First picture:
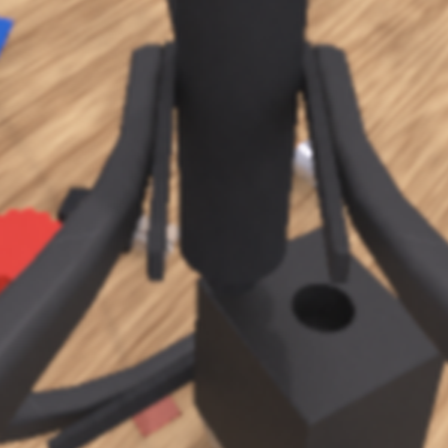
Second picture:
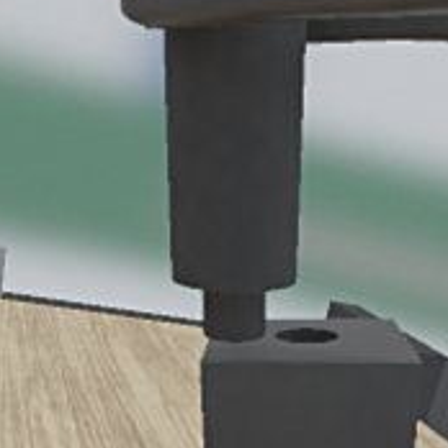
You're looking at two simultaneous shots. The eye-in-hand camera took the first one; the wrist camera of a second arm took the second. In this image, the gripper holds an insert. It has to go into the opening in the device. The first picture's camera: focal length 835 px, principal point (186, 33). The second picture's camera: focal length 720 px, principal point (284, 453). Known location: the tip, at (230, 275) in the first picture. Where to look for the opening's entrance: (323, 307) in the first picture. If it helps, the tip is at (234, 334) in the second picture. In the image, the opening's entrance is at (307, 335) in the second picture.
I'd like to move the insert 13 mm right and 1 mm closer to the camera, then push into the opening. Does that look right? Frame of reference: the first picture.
No. Swing the insert's back end 3 degrees farther from the camera, pivoting on its tip. Then make that move, and push it straight in.
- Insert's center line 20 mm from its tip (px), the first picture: (235, 166)
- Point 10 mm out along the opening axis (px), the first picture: (330, 253)
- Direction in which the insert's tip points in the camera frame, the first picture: [0.00, 0.84, 0.54]
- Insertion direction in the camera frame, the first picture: [-0.01, 0.87, 0.50]
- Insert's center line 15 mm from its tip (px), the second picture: (234, 204)
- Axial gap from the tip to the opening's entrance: 2 mm
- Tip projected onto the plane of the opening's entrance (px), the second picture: (234, 353)
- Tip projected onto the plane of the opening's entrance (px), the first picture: (230, 287)

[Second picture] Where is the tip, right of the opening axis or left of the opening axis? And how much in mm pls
9 mm left

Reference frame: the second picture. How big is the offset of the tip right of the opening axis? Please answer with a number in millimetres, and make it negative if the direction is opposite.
-9
